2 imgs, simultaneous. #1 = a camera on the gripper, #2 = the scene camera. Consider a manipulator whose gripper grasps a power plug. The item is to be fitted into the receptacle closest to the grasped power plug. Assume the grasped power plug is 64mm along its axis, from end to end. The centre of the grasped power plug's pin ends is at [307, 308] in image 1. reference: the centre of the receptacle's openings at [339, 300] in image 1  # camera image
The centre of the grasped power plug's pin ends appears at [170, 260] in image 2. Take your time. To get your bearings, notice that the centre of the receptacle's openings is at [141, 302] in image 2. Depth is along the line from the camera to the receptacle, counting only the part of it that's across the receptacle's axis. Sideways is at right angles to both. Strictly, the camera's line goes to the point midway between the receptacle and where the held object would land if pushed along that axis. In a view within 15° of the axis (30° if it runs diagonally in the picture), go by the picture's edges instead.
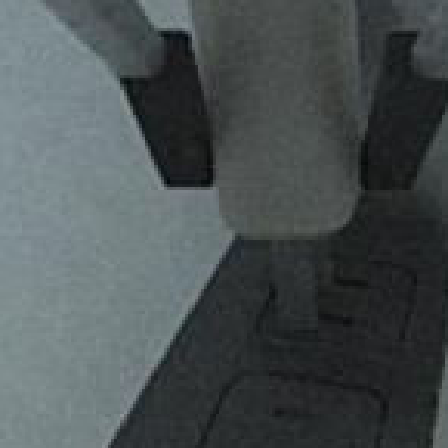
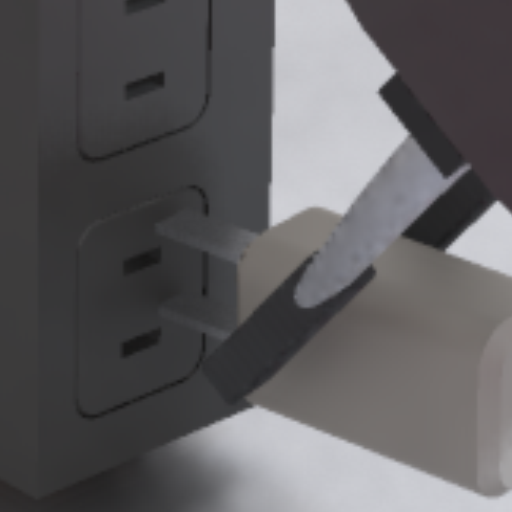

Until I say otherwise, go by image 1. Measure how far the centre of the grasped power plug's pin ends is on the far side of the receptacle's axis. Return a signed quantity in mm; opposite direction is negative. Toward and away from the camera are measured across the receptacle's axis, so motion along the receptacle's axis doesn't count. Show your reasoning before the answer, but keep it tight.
Image 1: tip at [307, 308], receptacle at [339, 300]
Image 2: tip at [170, 260], receptacle at [141, 302]
Let g be the gap along the axis, d the offset away from image 1's camera, and s the offset to the right in image 1
s ≈ -5.6 mm
In image 1 it looks -1.8 mm out along the axis: 0.85 g + 0.52 d + 0.01 s = -1.8
In image 2 it looks -6.9 mm across the axis (down is positive): 0.69 d + 0.73 s = -6.9
Solving: g = 0.4 mm, d = -4.1 mm
Answer: -4.1

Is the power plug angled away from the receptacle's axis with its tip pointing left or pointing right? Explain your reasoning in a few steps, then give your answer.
Tip at [307, 308]
50 mm back along its center line: [276, 5]
If it were straight, that would be at [316, 4]
The difference has a component of 40.6 px left
At about 7.09 px/mm, that's 40.6 / 7.09 = 5.7 mm
Its back end leans asin(5.7 / 50) = 7° that way, so its tip points right
Answer: Right

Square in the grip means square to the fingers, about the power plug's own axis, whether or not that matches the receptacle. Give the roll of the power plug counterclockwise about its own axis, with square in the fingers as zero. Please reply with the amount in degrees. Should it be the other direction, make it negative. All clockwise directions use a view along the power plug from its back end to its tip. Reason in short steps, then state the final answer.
Across its tip, its midline runs from [289, 308] to [325, 309]
Square in the fingers, that would run from [289, 310] to [325, 307]
So it's rolled about 12° clockwise
Answer: -12
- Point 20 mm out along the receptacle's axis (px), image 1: [345, 195]
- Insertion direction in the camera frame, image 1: [-0.01, 0.82, 0.58]
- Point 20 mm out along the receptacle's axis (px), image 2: [240, 351]
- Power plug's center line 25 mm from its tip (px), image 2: [309, 313]
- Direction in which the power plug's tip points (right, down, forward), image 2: [-0.77, -0.23, 0.60]
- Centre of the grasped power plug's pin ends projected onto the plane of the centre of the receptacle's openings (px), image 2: [167, 259]
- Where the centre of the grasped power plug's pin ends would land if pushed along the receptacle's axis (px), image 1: [307, 311]

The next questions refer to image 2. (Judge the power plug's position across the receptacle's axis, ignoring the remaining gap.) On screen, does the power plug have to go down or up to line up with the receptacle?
Down

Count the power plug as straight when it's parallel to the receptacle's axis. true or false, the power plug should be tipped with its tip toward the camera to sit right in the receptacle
false
